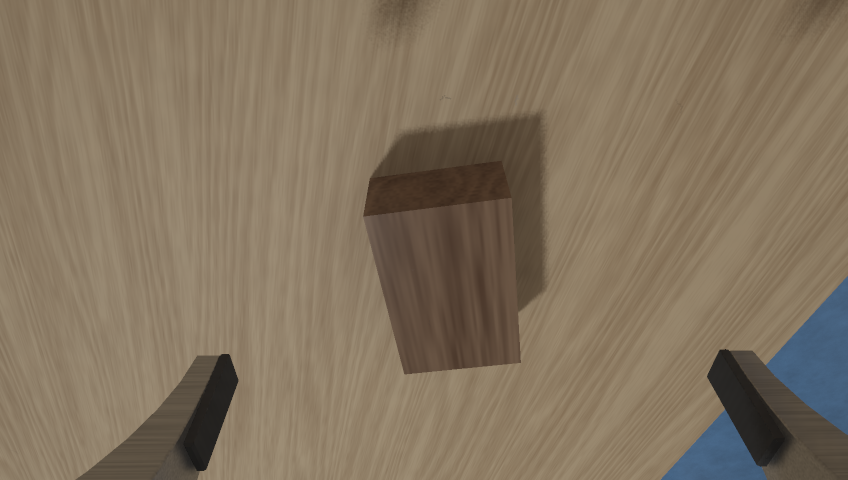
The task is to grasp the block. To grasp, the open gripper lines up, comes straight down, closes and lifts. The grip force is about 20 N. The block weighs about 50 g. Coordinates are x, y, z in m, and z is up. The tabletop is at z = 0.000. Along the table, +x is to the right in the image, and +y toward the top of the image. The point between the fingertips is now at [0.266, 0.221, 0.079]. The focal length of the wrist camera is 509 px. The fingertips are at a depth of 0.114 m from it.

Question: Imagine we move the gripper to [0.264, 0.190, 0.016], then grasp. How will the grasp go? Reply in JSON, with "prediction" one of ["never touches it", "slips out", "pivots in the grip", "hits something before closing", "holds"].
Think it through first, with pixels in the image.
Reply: Open fingertips: [302, 285] and [598, 282]
Their height above the table: 0.016 m
Way in: clear.
The fingers overlap it by 0.009 m from their tips.
Width at the pads: 0.046 m
Once gripped, the pads press on it about 5° from head-on.
Weight: about 50 g
Center of mass: [449, 275], 0.001 m horizontally from the middle of where it's gripped
The pads can hold that.
Answer: {"prediction": "holds"}

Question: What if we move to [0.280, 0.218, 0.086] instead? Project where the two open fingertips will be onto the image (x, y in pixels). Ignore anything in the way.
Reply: [294, 398] and [790, 394]
